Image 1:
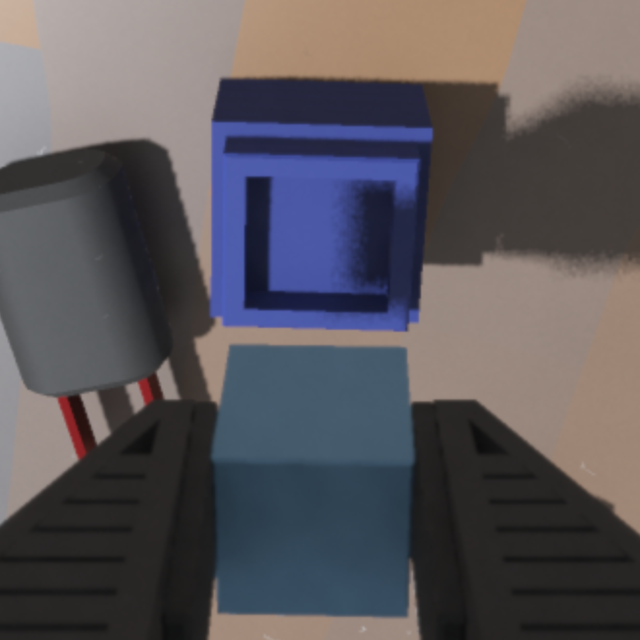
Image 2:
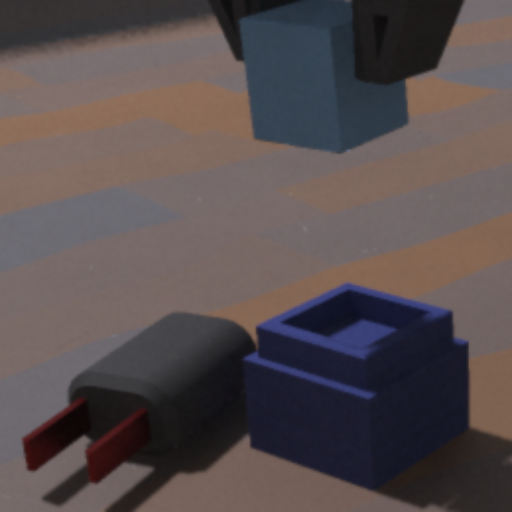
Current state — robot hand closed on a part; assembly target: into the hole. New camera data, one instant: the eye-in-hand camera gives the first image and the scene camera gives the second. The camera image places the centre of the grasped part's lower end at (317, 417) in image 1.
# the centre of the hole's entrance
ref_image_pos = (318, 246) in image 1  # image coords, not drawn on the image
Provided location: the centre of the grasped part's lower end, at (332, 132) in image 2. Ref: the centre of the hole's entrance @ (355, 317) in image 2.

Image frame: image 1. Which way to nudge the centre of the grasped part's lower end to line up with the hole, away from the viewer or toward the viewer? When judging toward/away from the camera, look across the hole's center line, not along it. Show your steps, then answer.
Image 1: leading end at (317, 417), hole at (318, 246)
Image 2: leading end at (332, 132), hole at (355, 317)
Let g be the gap along the axis, d the offset away from image 1's camera, and s the offset to the right in image 1
s ≈ -0.2 mm
In image 1 it looks 18.4 mm out along the axis: 0.44 g + 0.9 d = 18.4
In image 2 it looks 31.3 mm out along the axis: 0.92 g - 0.3 d - 0.24 s = 31.3
Solving: g = 35.0 mm, d = 3.3 mm
Final answer: Toward
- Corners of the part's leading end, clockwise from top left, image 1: (229, 342), (406, 345), (401, 488), (234, 485)
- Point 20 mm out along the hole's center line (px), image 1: (318, 320)
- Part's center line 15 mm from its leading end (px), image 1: (313, 507)
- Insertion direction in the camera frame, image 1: [0.00, -0.39, 0.92]
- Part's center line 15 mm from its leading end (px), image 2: (323, 43)
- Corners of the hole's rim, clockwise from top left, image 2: (278, 322), (348, 289), (430, 311), (363, 347)
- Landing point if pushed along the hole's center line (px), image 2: (342, 323)
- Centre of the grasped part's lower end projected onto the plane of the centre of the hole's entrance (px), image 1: (317, 270)
